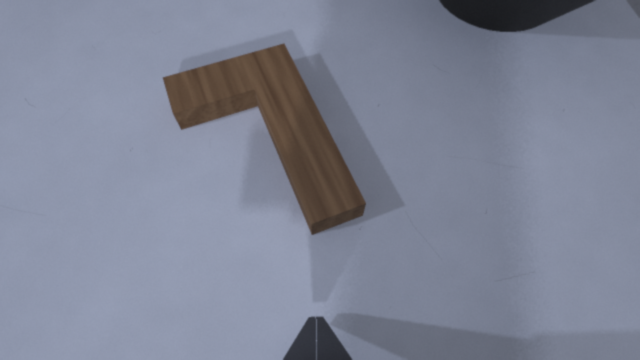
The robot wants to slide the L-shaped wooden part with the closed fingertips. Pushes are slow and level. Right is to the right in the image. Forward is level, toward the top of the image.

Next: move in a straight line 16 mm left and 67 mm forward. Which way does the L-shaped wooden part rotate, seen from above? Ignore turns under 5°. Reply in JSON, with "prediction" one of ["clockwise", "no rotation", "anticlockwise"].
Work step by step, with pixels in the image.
The push goes from (316, 320) to (284, 178).
In the image, it goes mostly up.
The center of mass is at (271, 118).
The push's line passes through the center of mass.
Pushing up, through the center of mass, slides it with almost no turn.
Answer: {"prediction": "no rotation"}

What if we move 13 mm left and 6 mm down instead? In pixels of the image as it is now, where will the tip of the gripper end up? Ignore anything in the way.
(284, 323)
